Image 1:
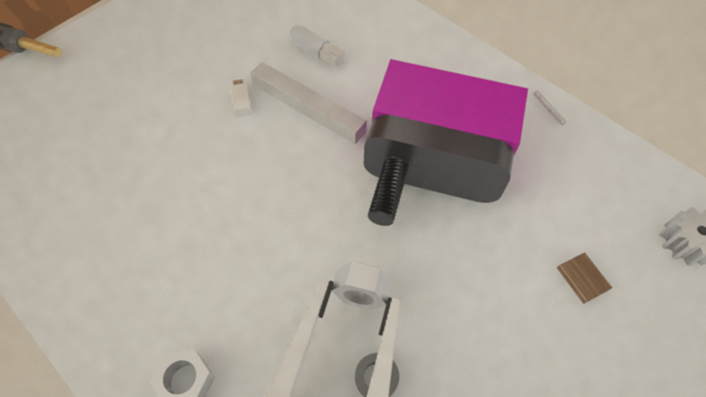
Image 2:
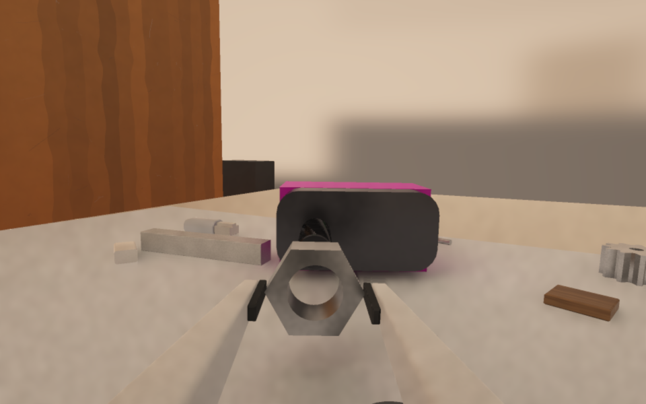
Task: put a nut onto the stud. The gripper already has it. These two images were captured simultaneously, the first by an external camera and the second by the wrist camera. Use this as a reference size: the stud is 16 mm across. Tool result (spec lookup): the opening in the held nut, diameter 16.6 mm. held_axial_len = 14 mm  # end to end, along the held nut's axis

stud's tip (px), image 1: (380, 219)
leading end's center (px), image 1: (364, 274)
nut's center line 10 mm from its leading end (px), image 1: (360, 291)
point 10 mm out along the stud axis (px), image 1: (375, 234)
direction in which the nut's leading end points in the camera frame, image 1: [0.25, -0.81, 0.53]
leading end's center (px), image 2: (314, 280)
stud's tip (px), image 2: (314, 252)
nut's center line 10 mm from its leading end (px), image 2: (314, 289)
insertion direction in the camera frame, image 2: [-0.01, -0.13, 0.99]
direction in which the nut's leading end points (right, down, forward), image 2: [-0.04, -0.07, 1.00]
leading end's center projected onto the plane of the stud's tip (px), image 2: (315, 252)
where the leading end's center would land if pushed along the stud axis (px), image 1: (380, 219)
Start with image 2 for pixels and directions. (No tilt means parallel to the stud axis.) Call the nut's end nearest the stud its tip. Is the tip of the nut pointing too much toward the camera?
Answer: No
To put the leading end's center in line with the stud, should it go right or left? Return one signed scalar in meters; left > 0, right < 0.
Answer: 0.000
